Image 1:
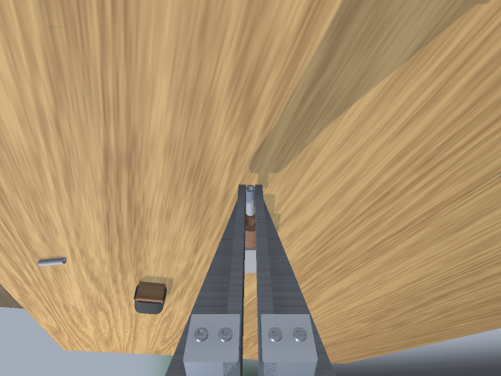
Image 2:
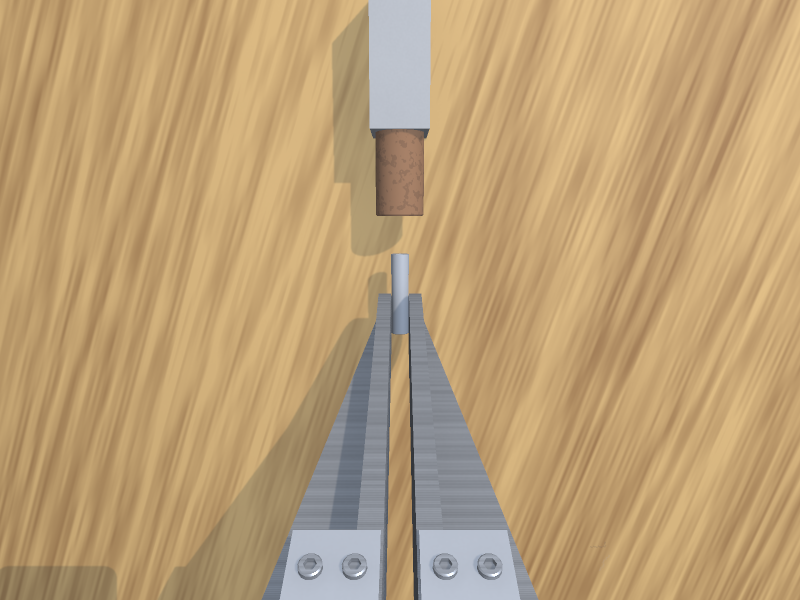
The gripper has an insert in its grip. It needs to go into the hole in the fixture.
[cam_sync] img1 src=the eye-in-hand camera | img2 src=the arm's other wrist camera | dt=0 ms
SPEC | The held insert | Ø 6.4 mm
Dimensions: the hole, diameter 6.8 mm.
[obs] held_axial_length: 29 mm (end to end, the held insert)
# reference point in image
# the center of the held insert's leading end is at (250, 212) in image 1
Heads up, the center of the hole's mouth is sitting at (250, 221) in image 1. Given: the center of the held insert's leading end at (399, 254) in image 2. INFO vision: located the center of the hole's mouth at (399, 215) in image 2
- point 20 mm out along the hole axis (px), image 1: (250, 207)
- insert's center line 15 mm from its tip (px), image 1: (250, 200)
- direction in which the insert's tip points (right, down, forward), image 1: [0.00, 0.60, 0.80]
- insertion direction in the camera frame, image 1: [0.00, 0.60, 0.80]
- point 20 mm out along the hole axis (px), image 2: (399, 271)
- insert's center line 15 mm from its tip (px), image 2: (399, 294)
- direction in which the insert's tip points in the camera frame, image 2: [0.00, -0.99, -0.15]
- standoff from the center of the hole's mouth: 13.8 mm
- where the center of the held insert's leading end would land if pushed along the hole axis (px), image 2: (400, 215)
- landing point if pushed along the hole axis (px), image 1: (250, 221)
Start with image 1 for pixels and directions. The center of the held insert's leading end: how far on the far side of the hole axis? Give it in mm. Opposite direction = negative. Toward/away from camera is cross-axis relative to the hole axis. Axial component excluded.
0.1
